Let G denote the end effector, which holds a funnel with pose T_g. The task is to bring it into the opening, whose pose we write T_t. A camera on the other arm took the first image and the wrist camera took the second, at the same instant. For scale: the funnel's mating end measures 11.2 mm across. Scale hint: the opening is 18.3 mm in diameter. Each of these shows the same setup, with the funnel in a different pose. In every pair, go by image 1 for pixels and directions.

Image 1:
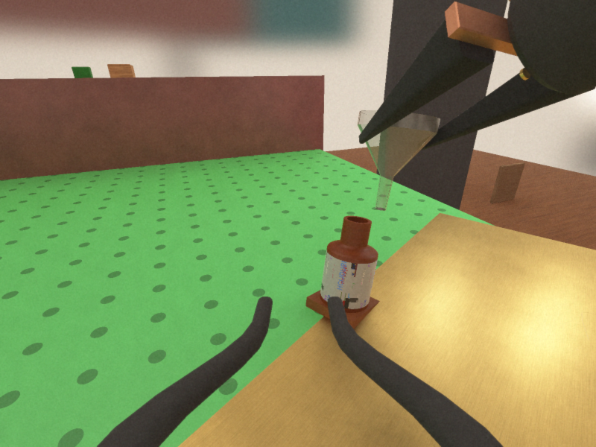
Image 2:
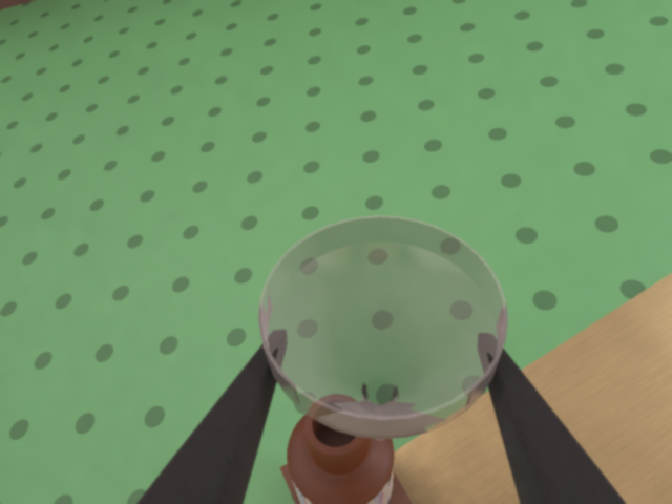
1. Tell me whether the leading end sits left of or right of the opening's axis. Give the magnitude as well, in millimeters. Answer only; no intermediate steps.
right, 17.0 mm
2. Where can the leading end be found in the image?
(380, 209)
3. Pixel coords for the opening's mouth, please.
(357, 219)
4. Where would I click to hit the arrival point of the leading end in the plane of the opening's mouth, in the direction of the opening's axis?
(377, 221)

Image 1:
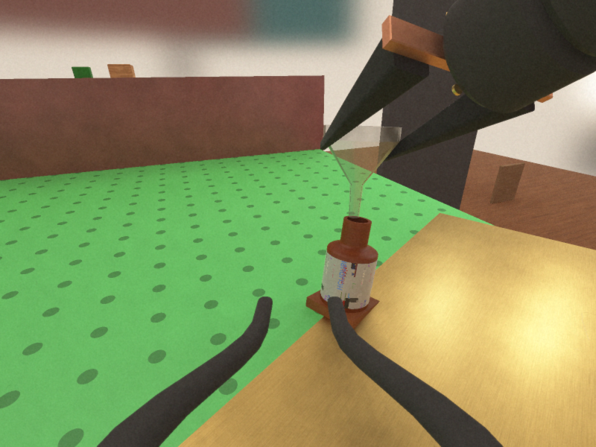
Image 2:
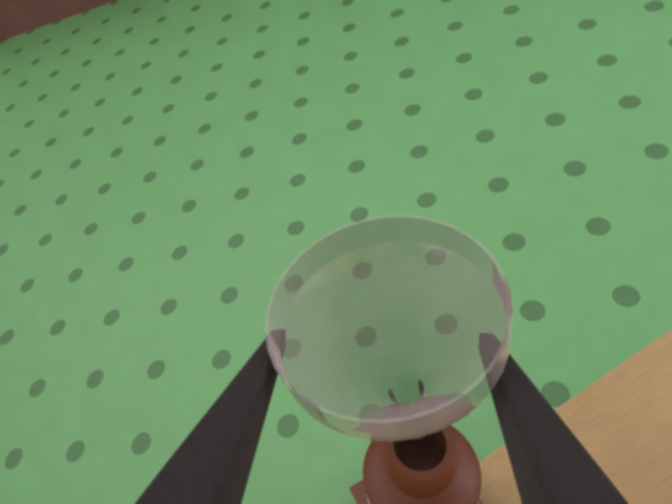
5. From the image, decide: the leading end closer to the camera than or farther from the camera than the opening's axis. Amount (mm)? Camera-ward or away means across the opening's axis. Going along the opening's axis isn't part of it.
farther, 4.5 mm
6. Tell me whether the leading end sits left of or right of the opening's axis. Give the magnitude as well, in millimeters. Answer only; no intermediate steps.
left, 3.8 mm
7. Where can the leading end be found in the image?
(353, 216)
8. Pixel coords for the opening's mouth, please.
(357, 219)
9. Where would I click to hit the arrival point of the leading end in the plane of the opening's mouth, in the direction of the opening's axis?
(353, 217)

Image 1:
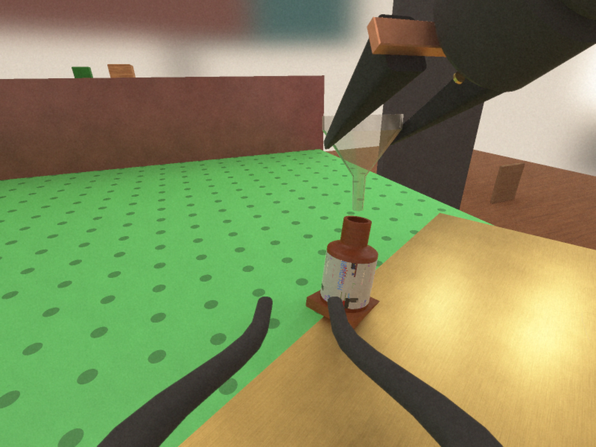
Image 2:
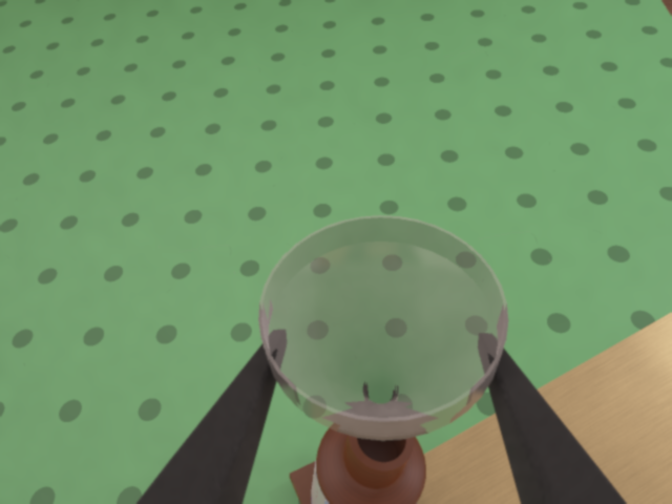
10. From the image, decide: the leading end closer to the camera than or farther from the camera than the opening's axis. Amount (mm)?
closer, 0.9 mm
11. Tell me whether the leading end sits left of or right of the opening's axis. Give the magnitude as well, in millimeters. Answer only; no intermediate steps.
left, 1.4 mm
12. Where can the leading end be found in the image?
(357, 209)
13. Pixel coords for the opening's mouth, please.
(357, 219)
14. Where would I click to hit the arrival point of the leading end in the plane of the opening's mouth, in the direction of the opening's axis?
(356, 219)

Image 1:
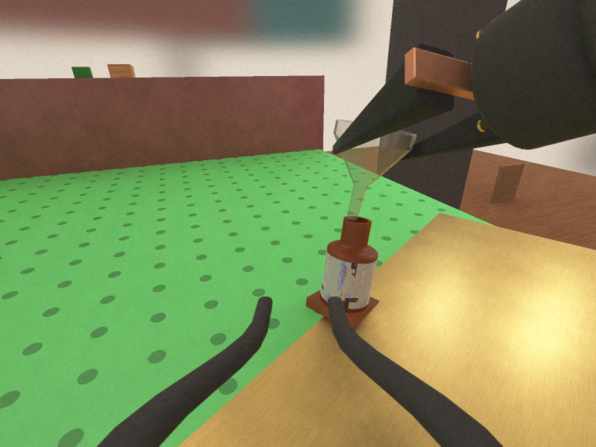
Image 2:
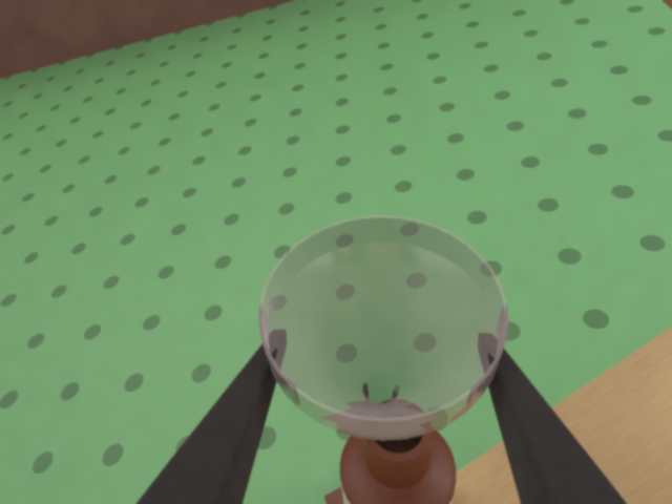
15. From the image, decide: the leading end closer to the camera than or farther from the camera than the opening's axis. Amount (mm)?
closer, 3.1 mm
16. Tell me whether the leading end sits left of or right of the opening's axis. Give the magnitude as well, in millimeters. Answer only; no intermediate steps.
left, 5.0 mm
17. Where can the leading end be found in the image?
(351, 218)
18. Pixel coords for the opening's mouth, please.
(357, 219)
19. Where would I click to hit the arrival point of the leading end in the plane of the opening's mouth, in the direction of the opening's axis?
(351, 219)
